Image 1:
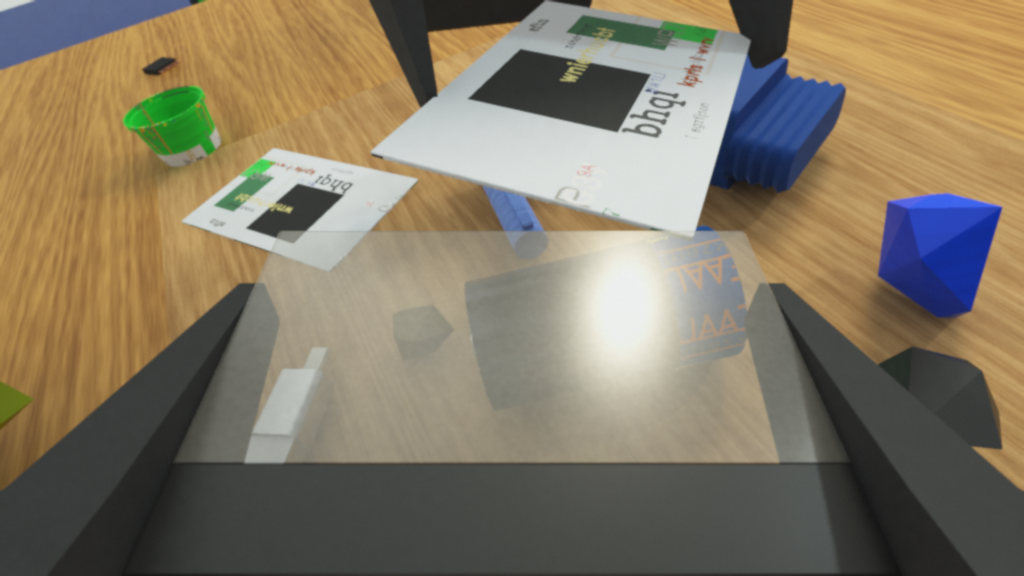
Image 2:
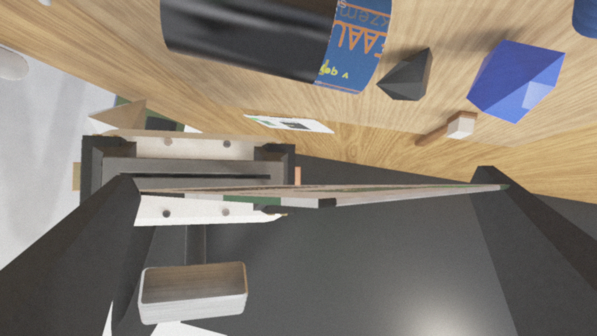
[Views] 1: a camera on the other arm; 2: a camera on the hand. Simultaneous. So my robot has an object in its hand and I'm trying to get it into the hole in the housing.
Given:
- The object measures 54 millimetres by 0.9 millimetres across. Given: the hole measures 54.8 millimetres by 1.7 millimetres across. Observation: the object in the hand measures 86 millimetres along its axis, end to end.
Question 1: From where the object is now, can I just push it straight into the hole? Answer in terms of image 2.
Not yet. Tilt the object's rear end 22.6° to the left, pivoting on its tip. Shift the object 1 mm to the left and 5 mm toward the top of the picture. Then guide it straight in.
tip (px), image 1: [518, 193]
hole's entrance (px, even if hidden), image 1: [512, 262]
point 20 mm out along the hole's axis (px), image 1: [512, 185]
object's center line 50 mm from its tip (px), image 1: [606, 71]
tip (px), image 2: [203, 188]
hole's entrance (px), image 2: [200, 175]
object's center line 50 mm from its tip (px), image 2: [295, 190]
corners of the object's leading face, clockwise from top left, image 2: [122, 190], [264, 185], [264, 187], [122, 193]
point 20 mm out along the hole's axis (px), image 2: [201, 175]
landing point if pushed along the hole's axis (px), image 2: [202, 188]
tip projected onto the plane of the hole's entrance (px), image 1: [519, 238]
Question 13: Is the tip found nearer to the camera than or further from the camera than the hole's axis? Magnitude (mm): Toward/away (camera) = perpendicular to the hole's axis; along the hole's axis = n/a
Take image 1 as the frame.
nearer, 5 mm
